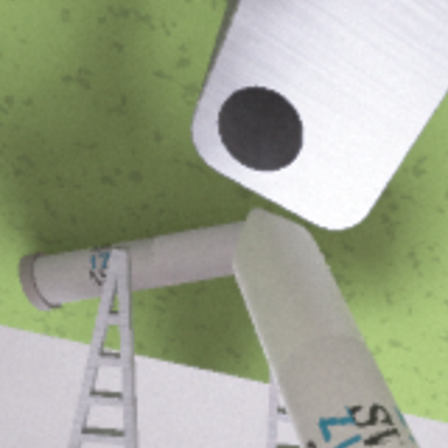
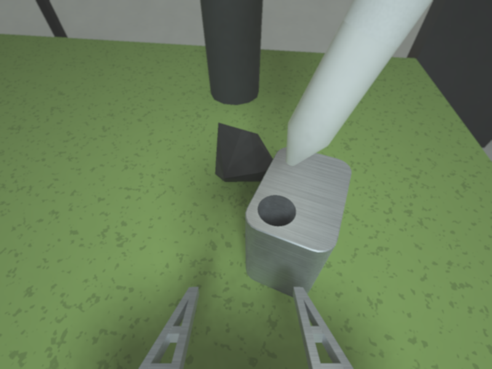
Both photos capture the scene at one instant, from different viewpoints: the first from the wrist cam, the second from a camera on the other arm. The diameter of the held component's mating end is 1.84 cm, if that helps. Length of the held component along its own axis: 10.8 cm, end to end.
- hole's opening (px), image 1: (261,131)
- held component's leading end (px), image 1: (257,218)
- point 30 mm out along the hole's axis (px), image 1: (248,197)
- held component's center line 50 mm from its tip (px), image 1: (321,362)
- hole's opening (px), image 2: (276,209)
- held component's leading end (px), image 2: (290,162)
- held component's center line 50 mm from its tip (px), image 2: (362,45)
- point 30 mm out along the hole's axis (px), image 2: (282,172)
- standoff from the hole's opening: 36.9 mm
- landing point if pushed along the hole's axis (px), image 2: (281,210)
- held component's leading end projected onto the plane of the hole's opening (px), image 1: (271,134)

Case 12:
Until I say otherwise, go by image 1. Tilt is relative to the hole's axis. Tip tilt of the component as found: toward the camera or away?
As found, the tip is tilted 6.2° away from the camera.

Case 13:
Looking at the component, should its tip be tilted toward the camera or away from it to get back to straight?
toward

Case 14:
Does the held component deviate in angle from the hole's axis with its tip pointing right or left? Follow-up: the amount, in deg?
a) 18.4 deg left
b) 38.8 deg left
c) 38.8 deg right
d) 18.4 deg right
a
